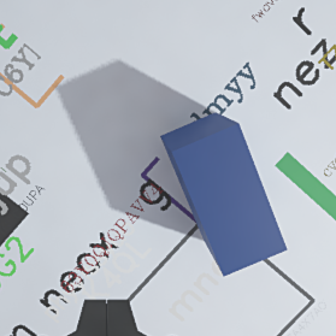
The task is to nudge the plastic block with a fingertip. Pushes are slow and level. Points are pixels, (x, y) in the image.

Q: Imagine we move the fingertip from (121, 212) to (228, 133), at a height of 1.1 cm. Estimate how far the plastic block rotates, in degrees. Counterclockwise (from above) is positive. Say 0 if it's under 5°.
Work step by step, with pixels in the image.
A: In the image, it goes mostly right.
The center of mass is at (219, 189). Projected to the push's height, it's at (214, 183).
The push's line passes above the center of mass.
Pushing right, above the center of mass, turns it clockwise.
Answer: -49
